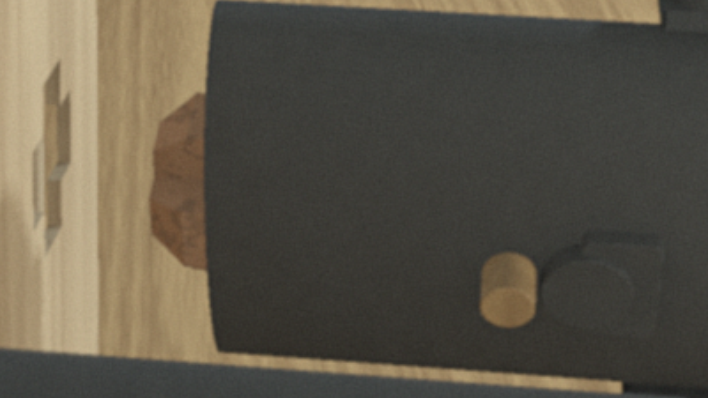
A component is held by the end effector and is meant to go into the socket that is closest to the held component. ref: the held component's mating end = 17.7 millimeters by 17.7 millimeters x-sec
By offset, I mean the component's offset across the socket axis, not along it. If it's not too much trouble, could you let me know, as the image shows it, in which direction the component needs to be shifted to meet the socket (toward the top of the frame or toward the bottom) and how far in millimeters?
Toward the top of the frame, 1.5 mm
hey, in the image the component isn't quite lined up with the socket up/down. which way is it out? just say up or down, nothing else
down
